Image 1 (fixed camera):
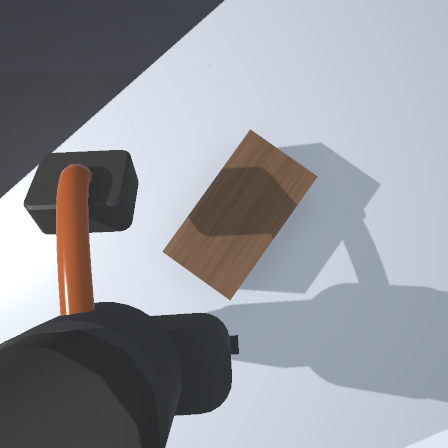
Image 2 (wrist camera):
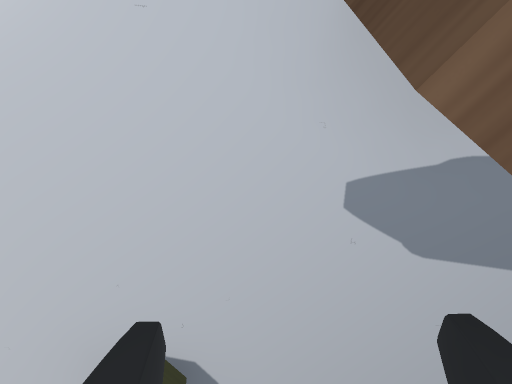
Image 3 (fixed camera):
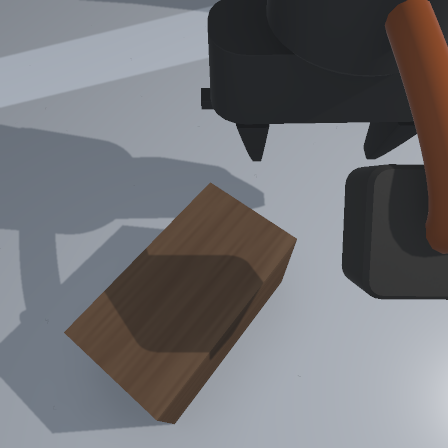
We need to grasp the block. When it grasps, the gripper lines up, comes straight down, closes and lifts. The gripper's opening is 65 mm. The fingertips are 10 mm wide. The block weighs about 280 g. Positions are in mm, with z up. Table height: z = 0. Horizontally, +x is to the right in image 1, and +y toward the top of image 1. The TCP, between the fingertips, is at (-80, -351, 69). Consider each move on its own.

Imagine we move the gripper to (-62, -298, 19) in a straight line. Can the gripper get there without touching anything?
No.

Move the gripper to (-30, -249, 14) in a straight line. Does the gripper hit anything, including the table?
Yes.
